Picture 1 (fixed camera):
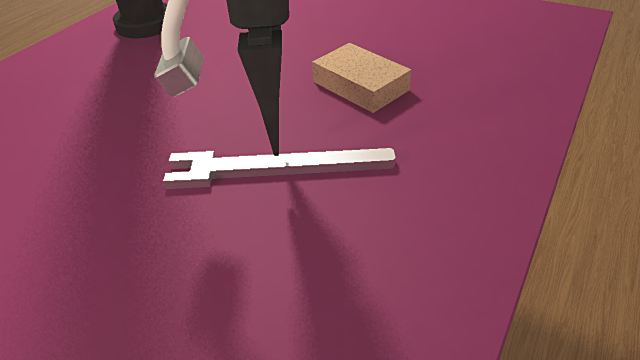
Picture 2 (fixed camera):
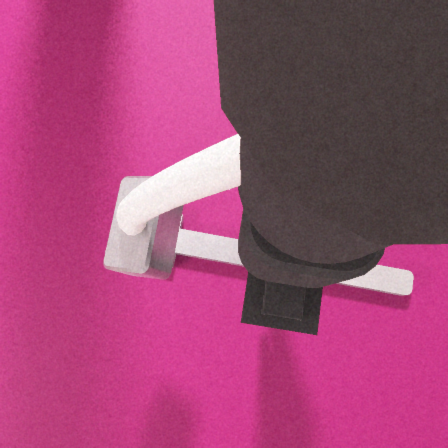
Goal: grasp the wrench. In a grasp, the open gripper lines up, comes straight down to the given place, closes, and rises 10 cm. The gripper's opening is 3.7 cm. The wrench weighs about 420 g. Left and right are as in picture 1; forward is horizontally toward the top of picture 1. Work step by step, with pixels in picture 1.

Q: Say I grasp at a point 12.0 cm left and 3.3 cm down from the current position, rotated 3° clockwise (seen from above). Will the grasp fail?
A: Open fingertips: [165, 158] and [157, 182]
Their height above the table: 0.4 cm
Way in: clear.
Between the pads: nothing. They close 0.5 cm to the side of it.
Answer: Yes.
